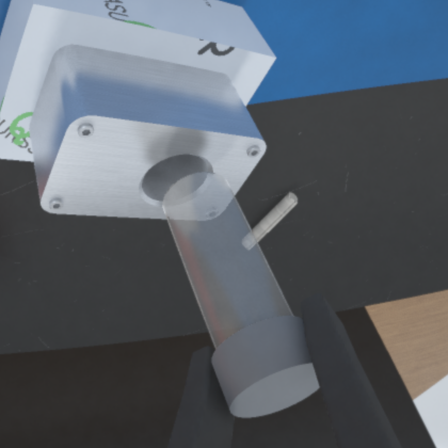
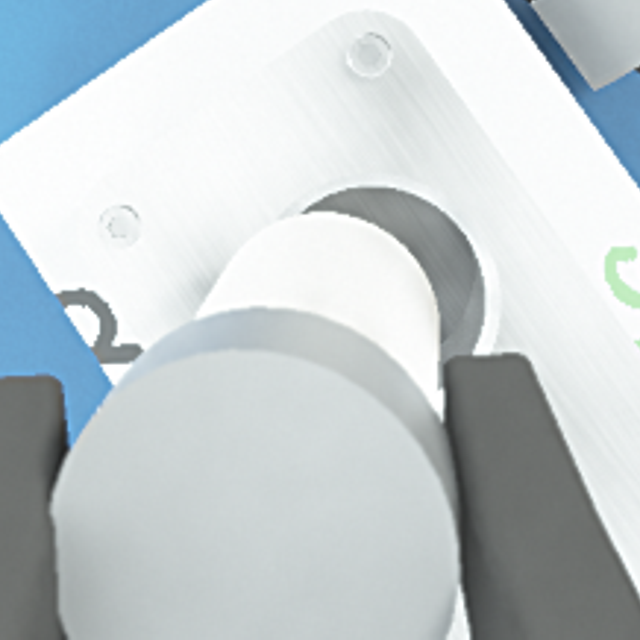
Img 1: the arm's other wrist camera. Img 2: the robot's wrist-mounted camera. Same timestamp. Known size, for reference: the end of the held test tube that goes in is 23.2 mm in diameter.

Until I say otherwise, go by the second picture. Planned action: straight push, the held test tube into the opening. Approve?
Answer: No. Swing the held test tube's tail end 2° right and 5° up in the image, pivoting on its tip. Shift the held test tube 5 mm right and 1 mm up in the image. Then guide it straight in.
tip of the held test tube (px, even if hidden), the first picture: (195,196)
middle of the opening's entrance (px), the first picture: (176,181)
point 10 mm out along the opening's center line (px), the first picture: (184,203)
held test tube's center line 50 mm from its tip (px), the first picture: (249,319)
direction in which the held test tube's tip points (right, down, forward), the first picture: [-0.32, -0.67, 0.67]
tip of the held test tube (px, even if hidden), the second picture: (326,323)
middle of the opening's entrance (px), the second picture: (374,298)
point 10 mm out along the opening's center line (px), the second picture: (373,309)
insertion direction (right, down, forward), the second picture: [0.14, 0.10, 0.98]
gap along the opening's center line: 11 mm
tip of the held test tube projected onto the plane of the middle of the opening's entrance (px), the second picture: (328,311)
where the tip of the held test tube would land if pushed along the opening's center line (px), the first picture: (186,172)
